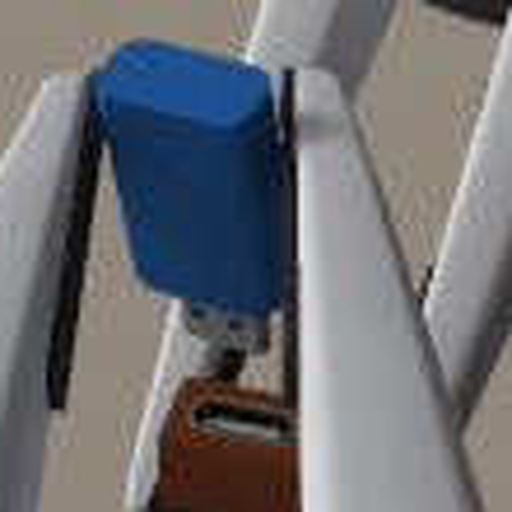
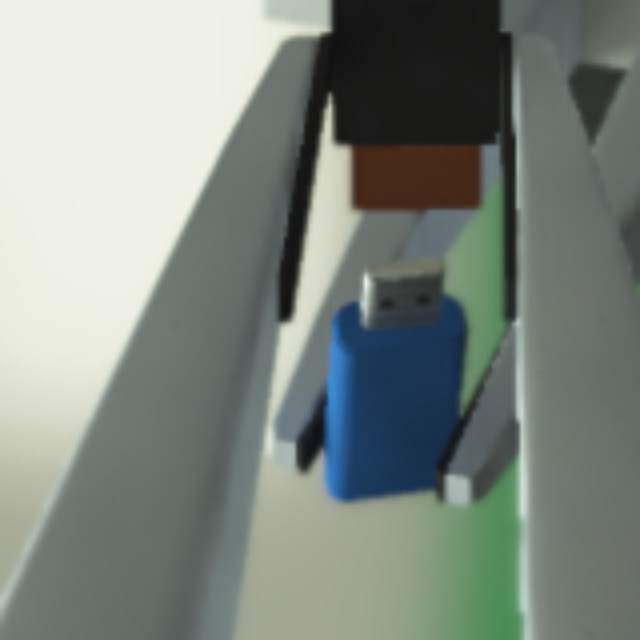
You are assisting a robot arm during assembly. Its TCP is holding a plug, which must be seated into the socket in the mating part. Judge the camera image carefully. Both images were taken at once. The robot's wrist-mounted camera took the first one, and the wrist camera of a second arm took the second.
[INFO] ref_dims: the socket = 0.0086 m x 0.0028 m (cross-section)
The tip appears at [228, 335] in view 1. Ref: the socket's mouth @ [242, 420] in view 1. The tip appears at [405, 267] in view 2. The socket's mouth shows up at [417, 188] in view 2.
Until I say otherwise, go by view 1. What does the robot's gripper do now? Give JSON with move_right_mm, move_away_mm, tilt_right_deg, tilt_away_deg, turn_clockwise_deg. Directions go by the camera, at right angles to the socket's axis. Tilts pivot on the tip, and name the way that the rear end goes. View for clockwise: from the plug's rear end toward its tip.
{"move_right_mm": 0.8, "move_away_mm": -1.0, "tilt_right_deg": 6, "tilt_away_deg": 3, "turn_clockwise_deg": -11}

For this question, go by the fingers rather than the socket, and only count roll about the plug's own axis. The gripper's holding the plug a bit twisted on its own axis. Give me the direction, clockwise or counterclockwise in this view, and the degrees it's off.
Clockwise, 28°

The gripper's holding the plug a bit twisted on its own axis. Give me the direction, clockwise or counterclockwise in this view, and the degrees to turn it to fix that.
Counterclockwise, 28°
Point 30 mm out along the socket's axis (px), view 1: [230, 139]
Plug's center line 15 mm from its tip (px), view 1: [204, 204]
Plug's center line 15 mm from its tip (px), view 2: [396, 379]
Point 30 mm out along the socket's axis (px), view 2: [417, 433]
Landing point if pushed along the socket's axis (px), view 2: [405, 192]
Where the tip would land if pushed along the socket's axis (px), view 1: [232, 412]
